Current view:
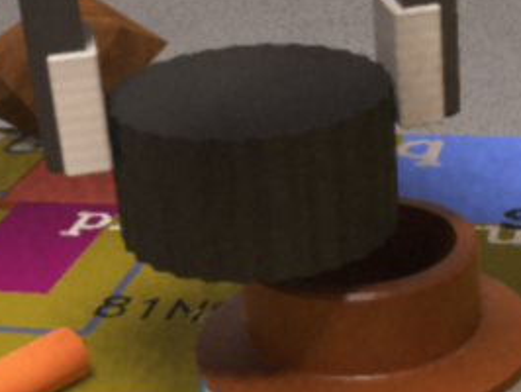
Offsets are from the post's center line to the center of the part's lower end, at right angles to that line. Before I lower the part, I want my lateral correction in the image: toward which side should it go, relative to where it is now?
The right.
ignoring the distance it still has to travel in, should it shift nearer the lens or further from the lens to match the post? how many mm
further from the lens, 5.0 mm
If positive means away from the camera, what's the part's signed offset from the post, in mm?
-5.0 mm
